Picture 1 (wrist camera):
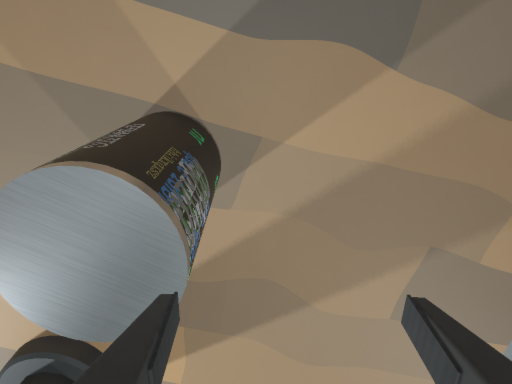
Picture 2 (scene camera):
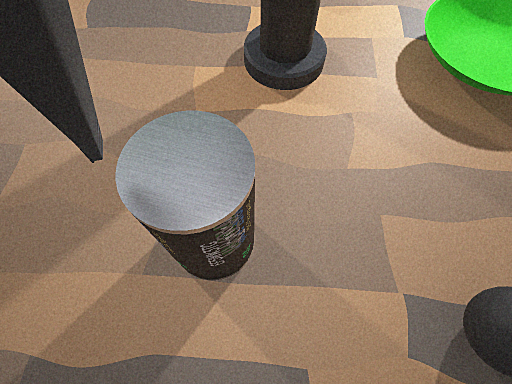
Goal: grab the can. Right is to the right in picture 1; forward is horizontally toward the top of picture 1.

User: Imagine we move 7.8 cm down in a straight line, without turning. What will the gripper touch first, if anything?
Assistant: The can
